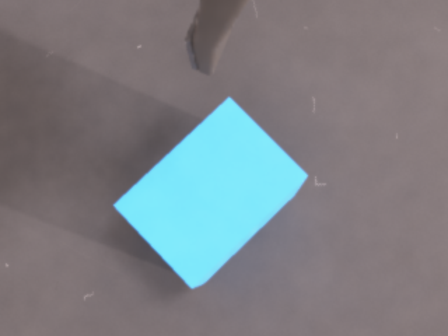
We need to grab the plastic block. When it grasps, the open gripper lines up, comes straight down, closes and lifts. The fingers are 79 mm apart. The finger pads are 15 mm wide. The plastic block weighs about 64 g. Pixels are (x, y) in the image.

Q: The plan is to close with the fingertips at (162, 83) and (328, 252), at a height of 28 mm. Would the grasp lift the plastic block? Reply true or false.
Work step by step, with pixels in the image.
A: Way in: clear.
The fingers overlap it by 16 mm from their tips.
Width at the pads: 33 mm
Once gripped, the pads press on it head-on.
Weight: about 64 g
Center of mass: (215, 199), 14 mm horizontally from the middle of where it's gripped
The pads can hold that.
Answer: true
